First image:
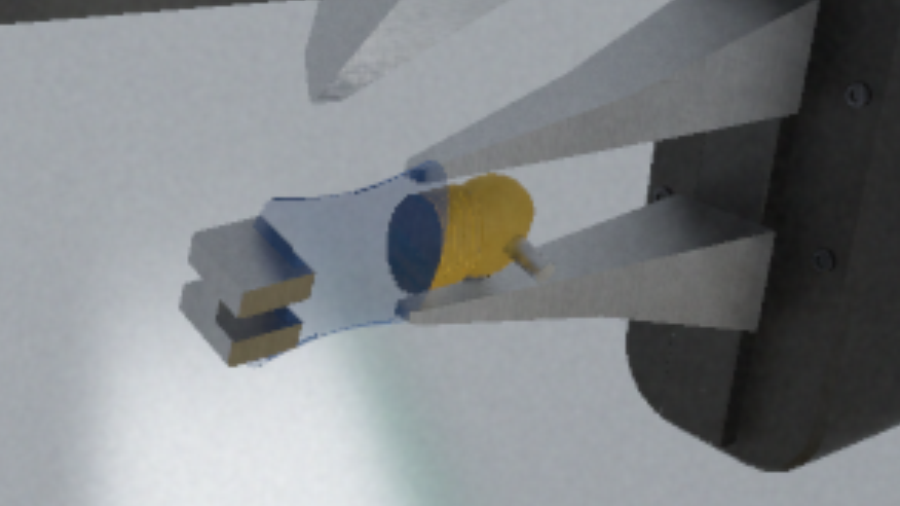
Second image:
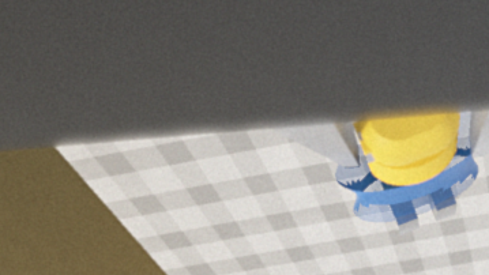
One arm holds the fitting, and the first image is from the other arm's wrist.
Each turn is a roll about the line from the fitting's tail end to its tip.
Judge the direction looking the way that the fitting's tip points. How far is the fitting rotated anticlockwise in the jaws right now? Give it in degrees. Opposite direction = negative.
16

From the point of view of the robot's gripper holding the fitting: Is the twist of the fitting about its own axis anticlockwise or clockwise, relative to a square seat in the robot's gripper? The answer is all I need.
anticlockwise

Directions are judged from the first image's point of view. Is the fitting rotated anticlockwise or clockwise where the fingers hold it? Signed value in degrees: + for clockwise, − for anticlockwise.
16

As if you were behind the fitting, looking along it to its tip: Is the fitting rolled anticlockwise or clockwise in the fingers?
anticlockwise
